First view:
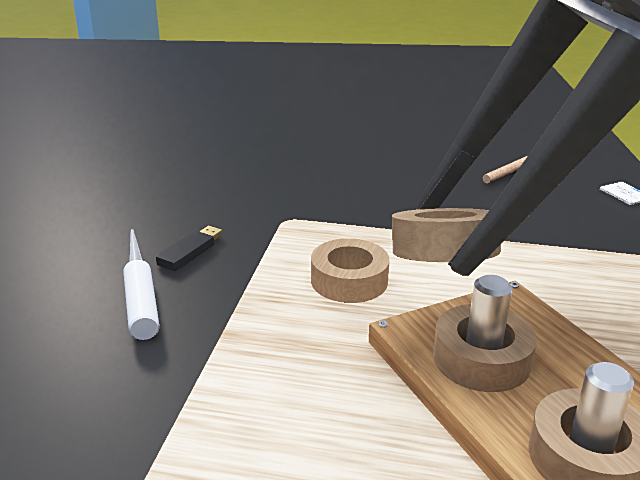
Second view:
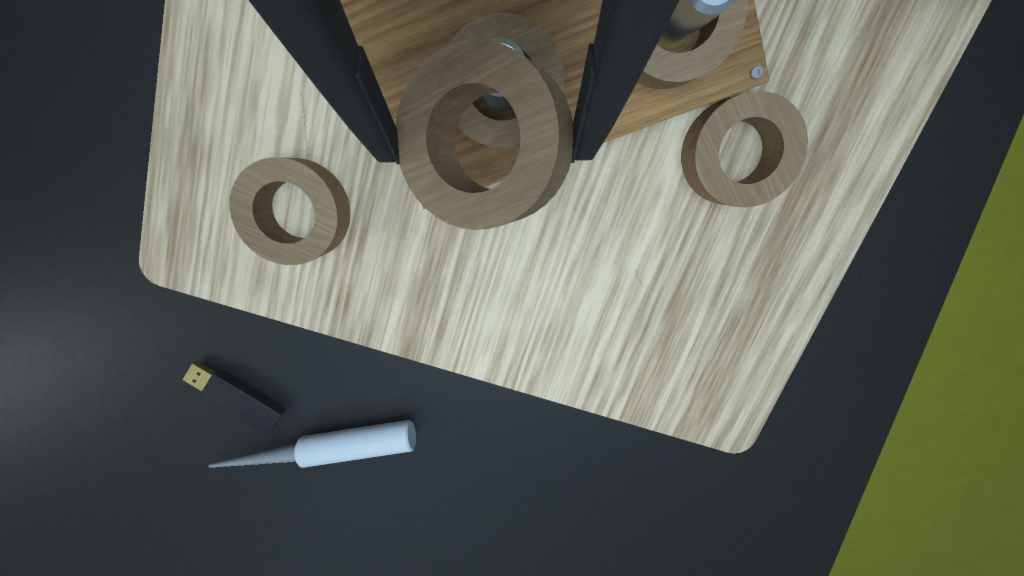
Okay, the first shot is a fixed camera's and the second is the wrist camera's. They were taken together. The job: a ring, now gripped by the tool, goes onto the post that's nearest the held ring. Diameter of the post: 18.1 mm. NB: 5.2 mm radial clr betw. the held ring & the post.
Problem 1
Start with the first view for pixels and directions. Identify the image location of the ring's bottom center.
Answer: (445, 252)
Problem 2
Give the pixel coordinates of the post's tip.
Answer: (493, 282)
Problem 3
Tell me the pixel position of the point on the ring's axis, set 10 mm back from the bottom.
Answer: (445, 231)
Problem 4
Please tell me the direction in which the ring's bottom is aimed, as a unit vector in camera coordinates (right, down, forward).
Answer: [0.04, 0.99, 0.16]
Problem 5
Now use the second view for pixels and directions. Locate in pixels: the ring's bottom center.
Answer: (496, 142)
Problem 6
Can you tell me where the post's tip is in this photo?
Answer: (499, 66)
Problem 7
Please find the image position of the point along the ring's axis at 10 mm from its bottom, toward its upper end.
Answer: (483, 141)
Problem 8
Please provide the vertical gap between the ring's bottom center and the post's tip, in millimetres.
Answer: 17.7 mm
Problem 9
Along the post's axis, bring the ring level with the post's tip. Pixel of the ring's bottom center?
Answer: (498, 145)
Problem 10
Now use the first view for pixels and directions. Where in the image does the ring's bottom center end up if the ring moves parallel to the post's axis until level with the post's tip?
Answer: (442, 284)
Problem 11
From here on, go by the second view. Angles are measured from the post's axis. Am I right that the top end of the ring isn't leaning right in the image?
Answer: Yes
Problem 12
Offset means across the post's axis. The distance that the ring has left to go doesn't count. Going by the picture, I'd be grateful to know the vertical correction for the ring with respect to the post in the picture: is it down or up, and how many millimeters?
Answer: Up, 25.1 mm
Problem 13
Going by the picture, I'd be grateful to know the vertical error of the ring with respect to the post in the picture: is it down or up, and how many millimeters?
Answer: Down, 25.1 mm
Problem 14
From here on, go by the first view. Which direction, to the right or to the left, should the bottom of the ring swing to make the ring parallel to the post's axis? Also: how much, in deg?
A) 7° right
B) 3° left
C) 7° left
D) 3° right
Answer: C
